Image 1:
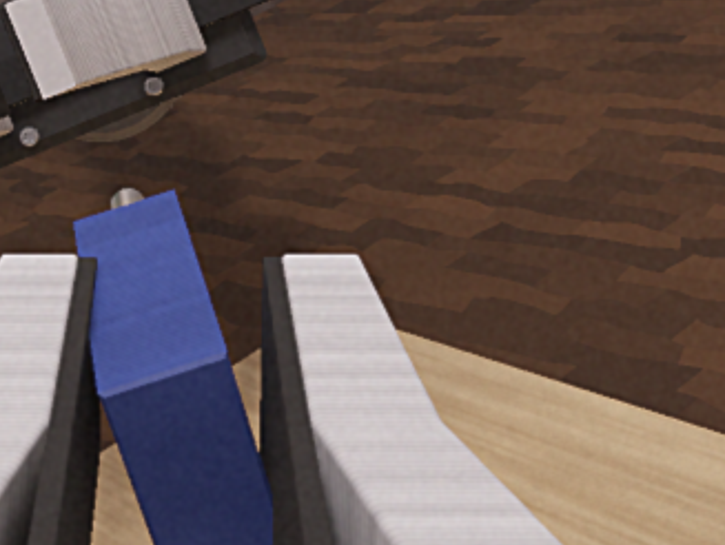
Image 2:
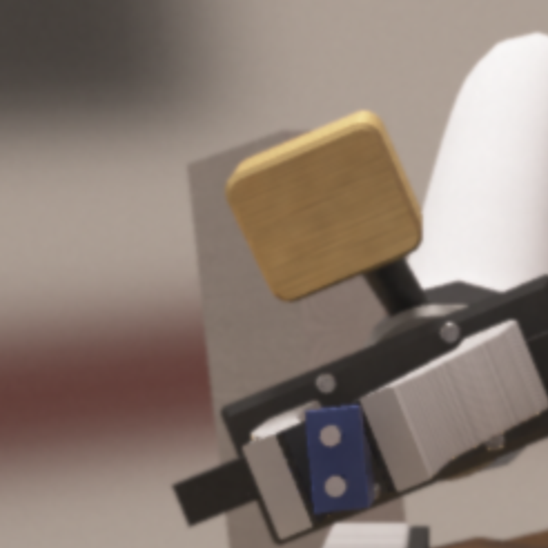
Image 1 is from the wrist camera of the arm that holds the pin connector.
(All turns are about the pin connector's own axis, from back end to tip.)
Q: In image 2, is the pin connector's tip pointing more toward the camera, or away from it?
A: toward
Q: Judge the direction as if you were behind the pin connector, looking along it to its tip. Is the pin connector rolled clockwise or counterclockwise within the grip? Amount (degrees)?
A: 16.0 deg counterclockwise
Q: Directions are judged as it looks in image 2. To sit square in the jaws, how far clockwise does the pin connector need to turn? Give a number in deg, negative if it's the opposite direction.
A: -16.0
